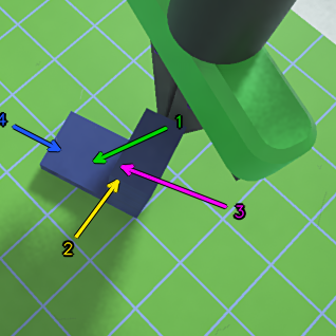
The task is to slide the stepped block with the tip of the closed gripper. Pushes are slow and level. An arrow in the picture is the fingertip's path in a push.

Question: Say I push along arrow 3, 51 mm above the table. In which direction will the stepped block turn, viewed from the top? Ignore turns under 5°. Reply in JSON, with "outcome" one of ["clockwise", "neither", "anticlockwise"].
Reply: {"outcome": "clockwise"}
